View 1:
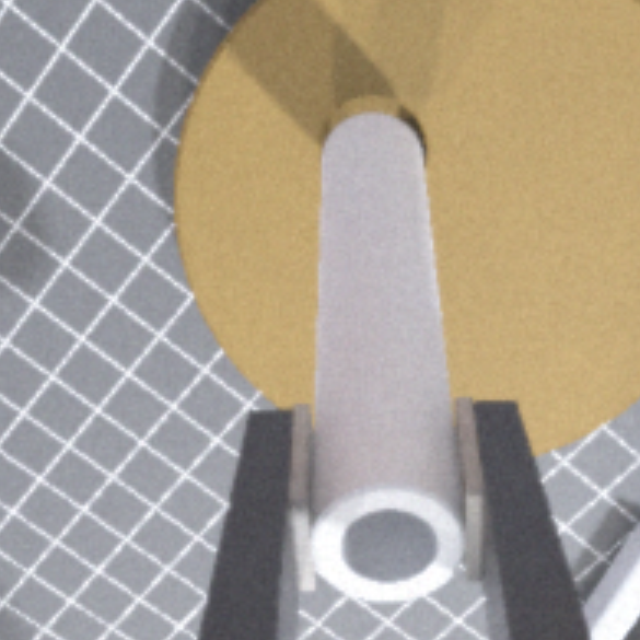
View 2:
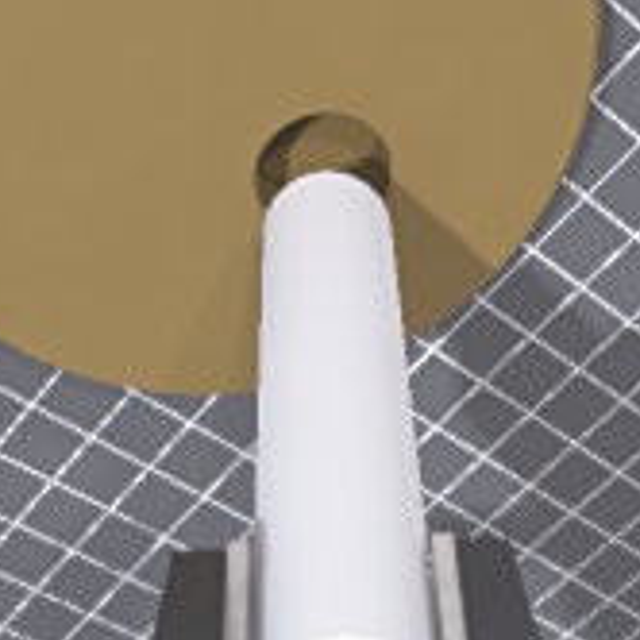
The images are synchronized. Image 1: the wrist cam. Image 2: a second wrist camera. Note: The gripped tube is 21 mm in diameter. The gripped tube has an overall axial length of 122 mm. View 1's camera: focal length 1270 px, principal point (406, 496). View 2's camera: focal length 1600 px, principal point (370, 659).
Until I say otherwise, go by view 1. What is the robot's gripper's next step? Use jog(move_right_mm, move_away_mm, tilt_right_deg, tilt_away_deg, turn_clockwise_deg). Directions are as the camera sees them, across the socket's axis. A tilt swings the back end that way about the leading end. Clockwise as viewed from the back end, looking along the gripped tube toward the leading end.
jog(-0.6, 1.9, -8, -6, 0)
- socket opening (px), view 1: (373, 150)
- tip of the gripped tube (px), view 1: (372, 161)
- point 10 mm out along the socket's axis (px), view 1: (369, 163)
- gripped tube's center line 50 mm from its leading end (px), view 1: (377, 280)
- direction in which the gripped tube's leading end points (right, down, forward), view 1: [-0.04, -0.63, 0.78]
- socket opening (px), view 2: (323, 178)
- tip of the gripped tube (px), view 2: (327, 233)
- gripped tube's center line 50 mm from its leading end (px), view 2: (333, 383)
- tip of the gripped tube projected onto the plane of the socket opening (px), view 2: (317, 187)
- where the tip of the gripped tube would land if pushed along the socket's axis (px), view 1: (378, 142)
